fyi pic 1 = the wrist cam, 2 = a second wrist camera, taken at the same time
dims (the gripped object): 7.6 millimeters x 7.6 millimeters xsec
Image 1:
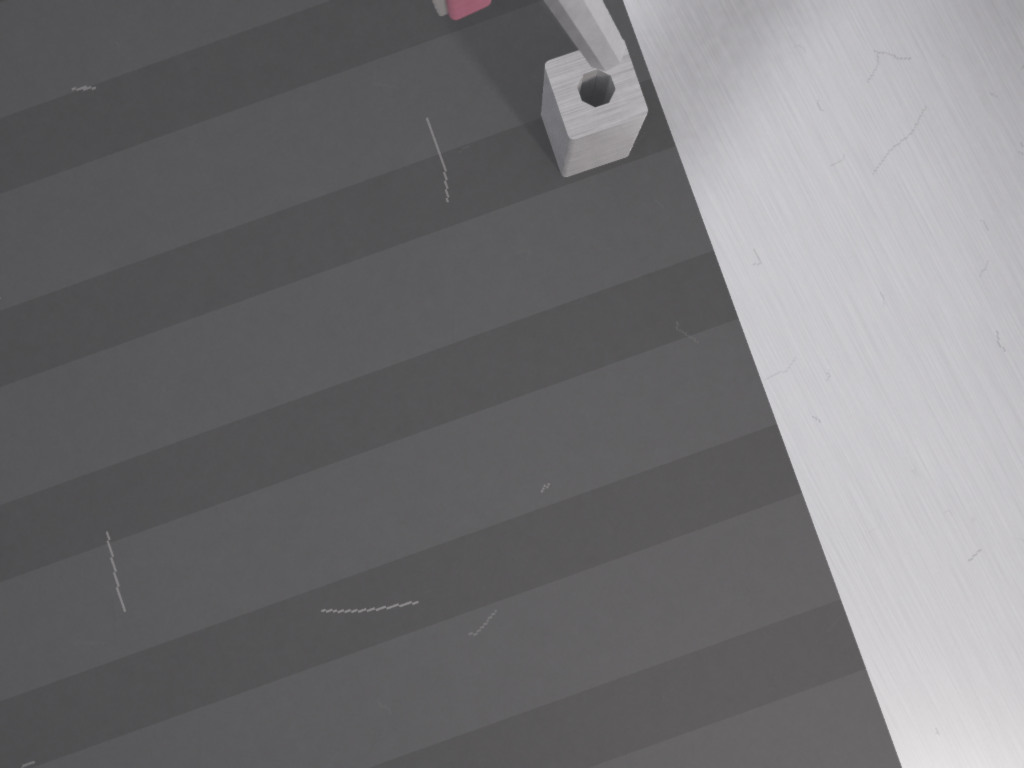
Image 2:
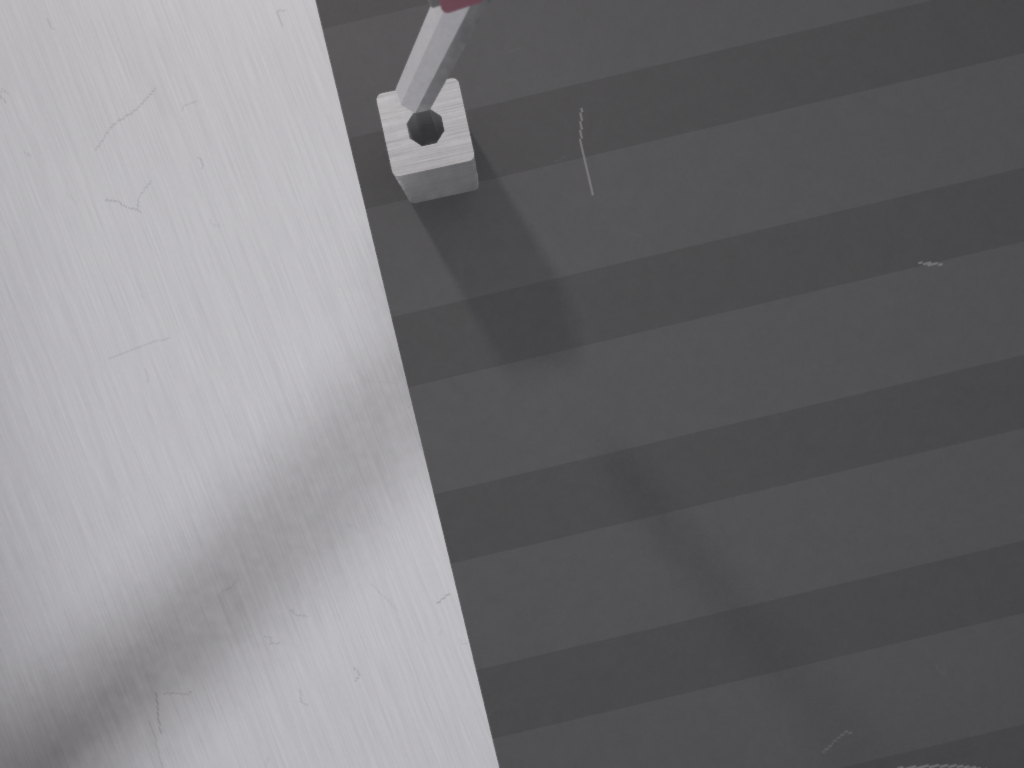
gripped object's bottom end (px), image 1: [605, 50]
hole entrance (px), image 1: [596, 88]
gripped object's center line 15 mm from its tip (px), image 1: [590, 26]
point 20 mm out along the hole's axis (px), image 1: [605, 51]
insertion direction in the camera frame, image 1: [0.01, 0.02, 1.00]
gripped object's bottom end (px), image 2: [416, 93]
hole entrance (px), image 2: [425, 127]
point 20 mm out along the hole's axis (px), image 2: [415, 99]
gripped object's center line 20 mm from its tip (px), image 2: [437, 50]
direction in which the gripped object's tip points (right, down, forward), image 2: [-0.29, 0.05, 0.96]
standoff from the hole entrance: 21.7 mm
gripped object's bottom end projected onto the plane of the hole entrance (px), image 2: [426, 124]
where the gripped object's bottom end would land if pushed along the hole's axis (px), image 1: [595, 90]

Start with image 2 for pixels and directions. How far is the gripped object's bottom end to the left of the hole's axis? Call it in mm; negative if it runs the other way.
-0.4

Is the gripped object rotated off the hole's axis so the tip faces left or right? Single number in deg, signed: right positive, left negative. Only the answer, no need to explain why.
-17

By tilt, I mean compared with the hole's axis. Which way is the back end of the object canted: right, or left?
It's canted right.

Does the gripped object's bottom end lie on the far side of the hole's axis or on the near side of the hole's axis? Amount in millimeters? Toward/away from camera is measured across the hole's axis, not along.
0.4 mm to the far side
